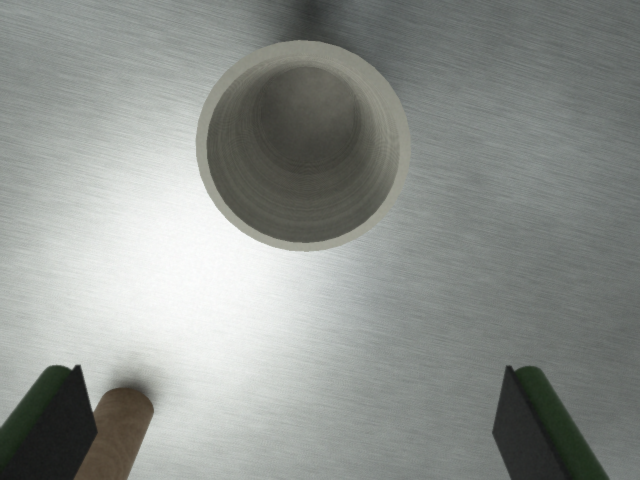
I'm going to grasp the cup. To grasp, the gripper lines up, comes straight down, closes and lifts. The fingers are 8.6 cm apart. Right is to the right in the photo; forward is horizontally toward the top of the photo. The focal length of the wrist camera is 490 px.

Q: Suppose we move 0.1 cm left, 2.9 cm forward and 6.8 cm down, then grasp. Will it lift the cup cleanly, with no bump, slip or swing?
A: No

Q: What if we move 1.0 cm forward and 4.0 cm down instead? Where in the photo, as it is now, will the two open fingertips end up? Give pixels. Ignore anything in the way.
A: [144, 268] and [456, 269]
